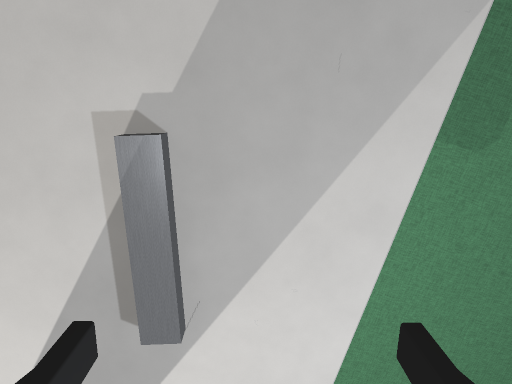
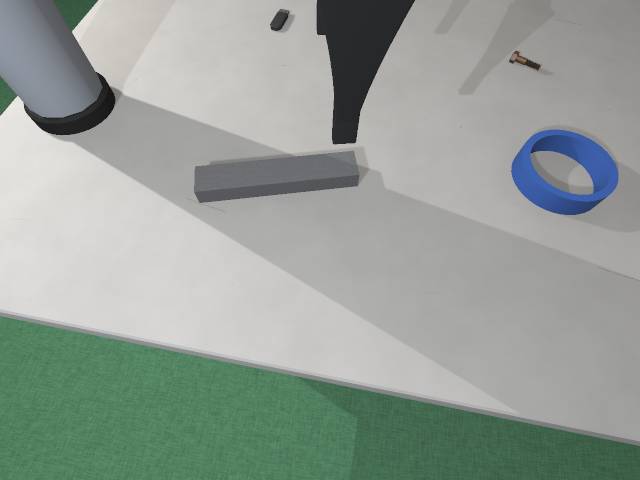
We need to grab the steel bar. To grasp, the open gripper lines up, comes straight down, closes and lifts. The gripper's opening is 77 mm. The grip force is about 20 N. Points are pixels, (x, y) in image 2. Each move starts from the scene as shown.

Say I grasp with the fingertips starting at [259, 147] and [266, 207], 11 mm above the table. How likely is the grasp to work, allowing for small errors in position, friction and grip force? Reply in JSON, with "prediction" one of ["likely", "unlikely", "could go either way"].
{"prediction": "likely"}

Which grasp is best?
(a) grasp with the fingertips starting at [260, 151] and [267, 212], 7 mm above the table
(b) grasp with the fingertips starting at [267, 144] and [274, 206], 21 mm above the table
(a)

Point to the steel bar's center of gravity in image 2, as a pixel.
[277, 176]
